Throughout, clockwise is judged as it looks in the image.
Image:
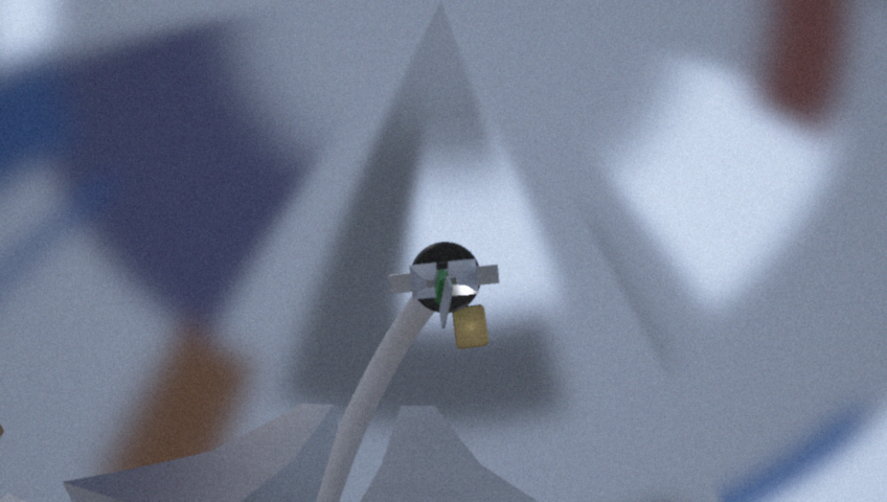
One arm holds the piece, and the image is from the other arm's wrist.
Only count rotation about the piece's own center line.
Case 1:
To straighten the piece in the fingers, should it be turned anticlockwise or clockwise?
anticlockwise
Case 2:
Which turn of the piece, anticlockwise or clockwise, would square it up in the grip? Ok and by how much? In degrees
anticlockwise, 17°
